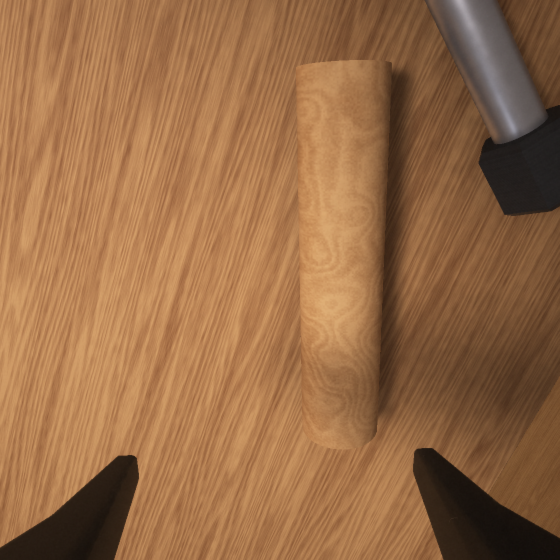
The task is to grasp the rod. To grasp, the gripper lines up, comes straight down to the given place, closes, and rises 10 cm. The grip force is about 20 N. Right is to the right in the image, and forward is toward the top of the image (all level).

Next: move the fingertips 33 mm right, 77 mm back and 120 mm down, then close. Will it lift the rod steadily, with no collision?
No.

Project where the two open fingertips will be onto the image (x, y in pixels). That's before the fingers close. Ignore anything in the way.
(265, 431) and (399, 428)

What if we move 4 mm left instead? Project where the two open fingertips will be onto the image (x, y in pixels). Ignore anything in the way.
(123, 467) and (399, 460)

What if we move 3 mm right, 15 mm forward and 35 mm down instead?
(170, 359) and (397, 354)

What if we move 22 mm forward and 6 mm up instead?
(123, 409) and (427, 402)

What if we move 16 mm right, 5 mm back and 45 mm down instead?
(214, 394) and (419, 389)

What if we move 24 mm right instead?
(225, 465) and (498, 459)

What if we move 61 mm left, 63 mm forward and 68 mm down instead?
(5, 203) and (214, 199)

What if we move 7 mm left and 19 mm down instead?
(131, 424) and (373, 419)
